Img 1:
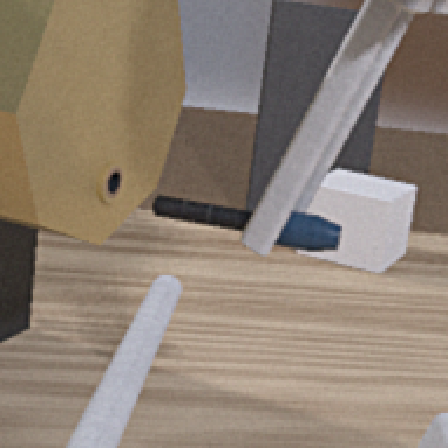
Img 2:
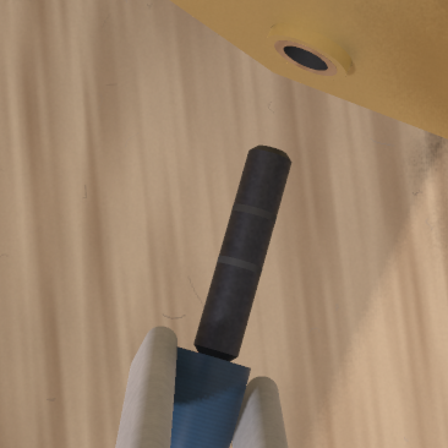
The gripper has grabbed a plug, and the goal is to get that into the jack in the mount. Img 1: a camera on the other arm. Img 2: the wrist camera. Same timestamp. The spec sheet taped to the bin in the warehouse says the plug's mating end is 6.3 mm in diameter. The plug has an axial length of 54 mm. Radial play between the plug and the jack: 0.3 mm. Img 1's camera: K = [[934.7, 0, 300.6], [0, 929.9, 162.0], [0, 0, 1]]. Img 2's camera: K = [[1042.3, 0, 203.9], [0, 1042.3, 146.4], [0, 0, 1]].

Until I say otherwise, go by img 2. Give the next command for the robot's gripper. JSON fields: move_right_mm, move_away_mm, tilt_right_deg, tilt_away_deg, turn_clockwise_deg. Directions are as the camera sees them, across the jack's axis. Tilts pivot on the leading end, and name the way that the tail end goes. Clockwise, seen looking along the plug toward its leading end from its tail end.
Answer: {"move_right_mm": -1.3, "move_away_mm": -4.6, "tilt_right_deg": -10, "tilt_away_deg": -1, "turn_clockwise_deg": 0}
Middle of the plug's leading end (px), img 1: (155, 205)
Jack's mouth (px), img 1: (114, 182)
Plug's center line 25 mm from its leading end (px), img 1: (238, 220)
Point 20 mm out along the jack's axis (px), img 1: (174, 196)
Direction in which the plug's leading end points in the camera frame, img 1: [-0.97, -0.16, 0.17]
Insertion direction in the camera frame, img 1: [-0.92, -0.20, 0.33]
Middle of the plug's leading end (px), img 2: (271, 150)
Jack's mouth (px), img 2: (305, 58)
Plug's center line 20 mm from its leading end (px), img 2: (233, 286)
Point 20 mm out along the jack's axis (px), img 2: (245, 184)
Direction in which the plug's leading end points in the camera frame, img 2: [0.28, -0.94, 0.20]
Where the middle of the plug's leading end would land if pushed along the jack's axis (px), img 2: (309, 71)
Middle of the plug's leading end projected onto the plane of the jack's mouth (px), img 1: (116, 195)
